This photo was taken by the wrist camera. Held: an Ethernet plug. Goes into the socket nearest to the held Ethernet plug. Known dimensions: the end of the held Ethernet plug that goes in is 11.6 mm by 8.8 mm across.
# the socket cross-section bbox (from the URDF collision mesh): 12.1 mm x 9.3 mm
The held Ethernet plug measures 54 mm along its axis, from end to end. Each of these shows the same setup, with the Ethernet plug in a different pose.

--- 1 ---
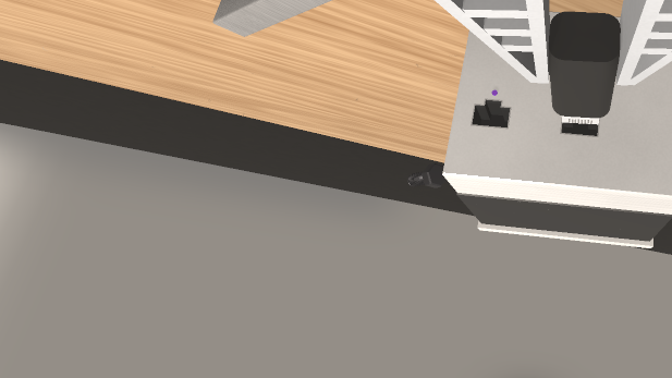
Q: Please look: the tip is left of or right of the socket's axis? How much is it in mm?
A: 0.0 mm
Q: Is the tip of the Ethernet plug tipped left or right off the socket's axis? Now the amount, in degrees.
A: 0 degrees
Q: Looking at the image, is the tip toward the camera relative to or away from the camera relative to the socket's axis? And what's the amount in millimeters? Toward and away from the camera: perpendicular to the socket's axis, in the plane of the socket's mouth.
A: 0.2 mm toward

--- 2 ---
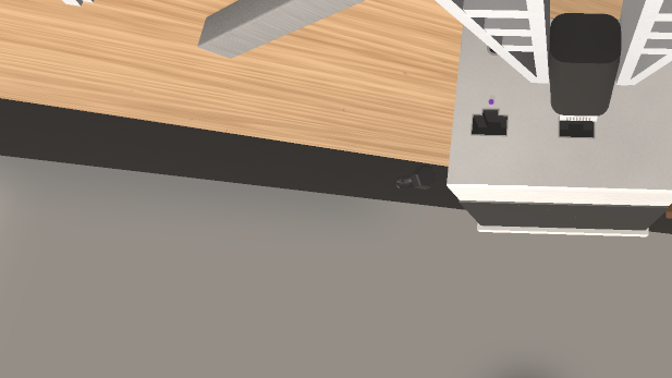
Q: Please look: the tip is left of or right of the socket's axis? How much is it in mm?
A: 0.0 mm
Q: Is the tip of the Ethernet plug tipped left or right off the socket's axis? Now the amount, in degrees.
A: 0 degrees
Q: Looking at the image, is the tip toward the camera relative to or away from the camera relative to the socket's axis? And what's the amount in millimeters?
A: 0.0 mm

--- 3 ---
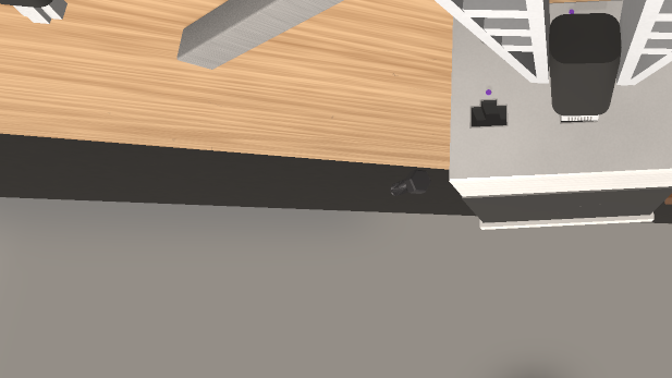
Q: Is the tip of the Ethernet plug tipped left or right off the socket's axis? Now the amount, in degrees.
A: 0 degrees
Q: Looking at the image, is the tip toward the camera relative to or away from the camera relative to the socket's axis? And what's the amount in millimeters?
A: 3.3 mm toward

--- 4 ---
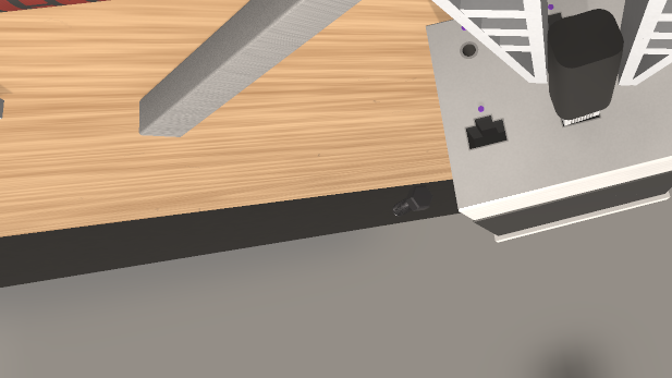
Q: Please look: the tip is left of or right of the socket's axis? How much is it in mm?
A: 0.2 mm left
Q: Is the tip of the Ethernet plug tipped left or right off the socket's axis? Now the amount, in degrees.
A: 2 degrees left
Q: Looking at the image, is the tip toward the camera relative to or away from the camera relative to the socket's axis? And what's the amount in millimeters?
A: 0.1 mm toward

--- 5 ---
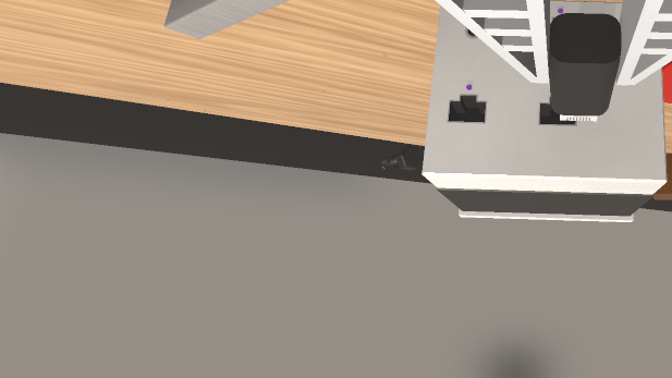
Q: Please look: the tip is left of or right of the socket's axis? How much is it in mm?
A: 6.5 mm right
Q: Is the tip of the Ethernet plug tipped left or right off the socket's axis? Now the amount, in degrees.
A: 1 degree right
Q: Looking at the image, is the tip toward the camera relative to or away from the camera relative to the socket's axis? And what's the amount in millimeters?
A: 0.8 mm toward

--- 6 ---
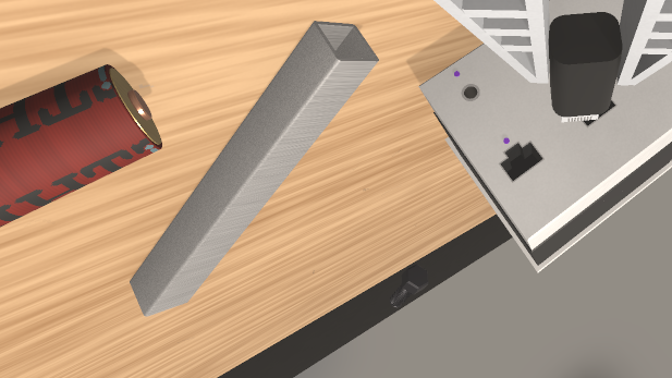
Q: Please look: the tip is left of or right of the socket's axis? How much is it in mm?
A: 5.2 mm left
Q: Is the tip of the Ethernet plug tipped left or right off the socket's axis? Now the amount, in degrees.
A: 0 degrees
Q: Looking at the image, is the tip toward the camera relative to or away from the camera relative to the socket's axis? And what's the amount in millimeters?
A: 5.0 mm toward

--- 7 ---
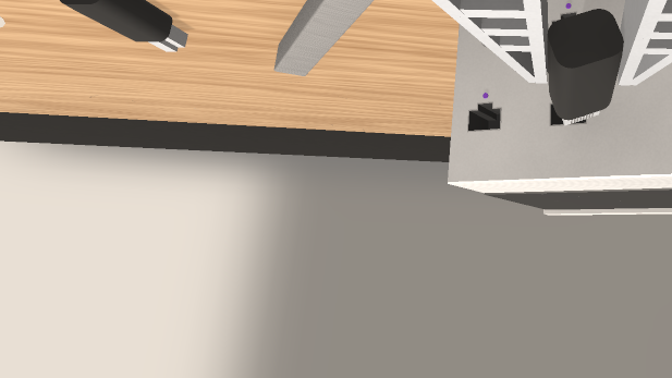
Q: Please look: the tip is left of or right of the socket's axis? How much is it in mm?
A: 4.4 mm right
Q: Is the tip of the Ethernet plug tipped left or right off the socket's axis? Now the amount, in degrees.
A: 20 degrees left
